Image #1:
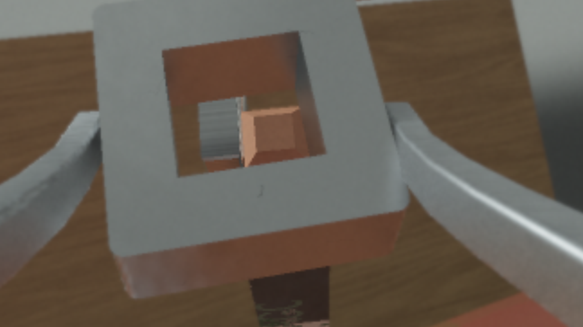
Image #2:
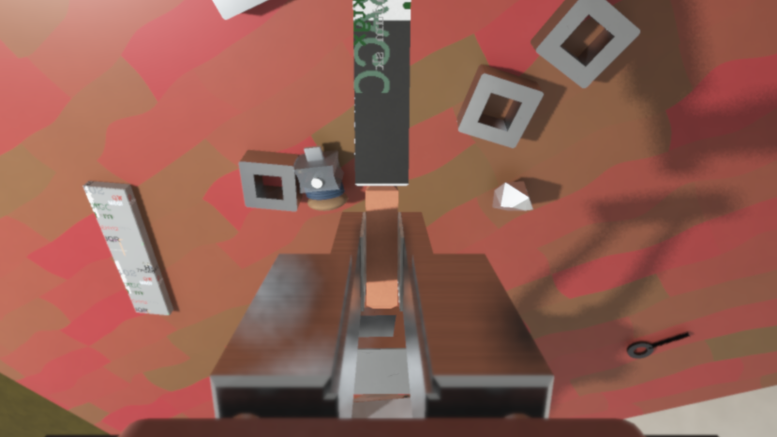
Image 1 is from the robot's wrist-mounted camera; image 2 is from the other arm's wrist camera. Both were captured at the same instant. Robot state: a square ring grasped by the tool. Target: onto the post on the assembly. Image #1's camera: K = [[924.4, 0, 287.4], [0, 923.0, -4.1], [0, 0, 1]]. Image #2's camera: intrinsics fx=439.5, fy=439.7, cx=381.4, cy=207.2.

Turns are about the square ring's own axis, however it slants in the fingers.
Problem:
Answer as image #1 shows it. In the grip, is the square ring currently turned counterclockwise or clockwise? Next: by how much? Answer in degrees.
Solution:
8° counterclockwise
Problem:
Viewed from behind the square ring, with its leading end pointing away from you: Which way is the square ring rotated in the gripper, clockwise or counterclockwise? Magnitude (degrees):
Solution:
8° counterclockwise
